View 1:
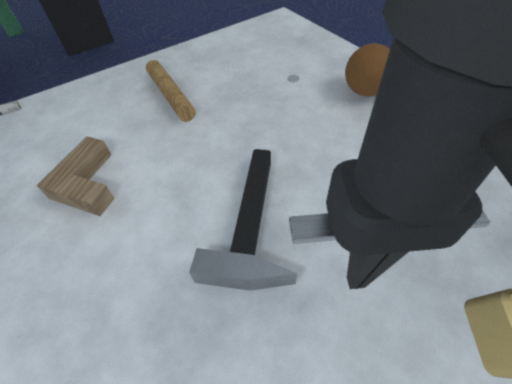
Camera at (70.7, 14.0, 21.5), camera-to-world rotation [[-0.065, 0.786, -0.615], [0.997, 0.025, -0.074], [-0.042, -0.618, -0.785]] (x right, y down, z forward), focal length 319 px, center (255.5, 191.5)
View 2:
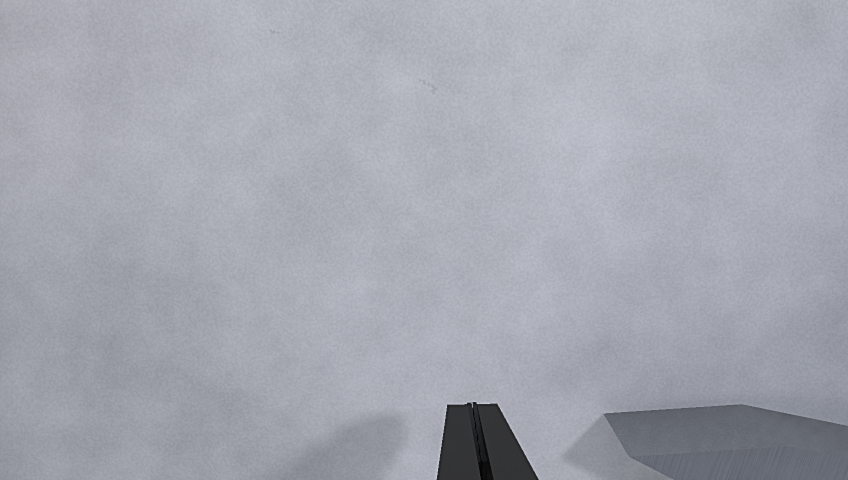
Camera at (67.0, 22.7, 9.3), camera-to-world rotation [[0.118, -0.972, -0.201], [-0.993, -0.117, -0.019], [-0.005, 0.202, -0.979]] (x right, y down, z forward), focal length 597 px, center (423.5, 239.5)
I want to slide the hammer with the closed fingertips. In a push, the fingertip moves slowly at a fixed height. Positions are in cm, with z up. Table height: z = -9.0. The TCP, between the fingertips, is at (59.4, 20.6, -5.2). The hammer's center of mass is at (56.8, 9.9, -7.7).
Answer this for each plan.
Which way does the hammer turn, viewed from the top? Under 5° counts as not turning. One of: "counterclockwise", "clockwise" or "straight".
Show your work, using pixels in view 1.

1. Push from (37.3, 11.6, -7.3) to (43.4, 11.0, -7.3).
Center of mass: (236, 263)
Path: (263, 129) to (256, 162)
Looking along the push, its line passes 0.1 cm right of the center of mass.
That leaves almost no lever to turn it.
Answer: straight
